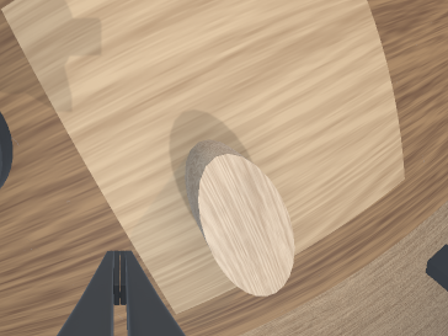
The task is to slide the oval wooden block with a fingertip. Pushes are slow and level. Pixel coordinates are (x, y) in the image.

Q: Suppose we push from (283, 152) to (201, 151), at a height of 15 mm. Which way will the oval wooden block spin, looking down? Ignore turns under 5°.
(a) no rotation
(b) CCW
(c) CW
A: b
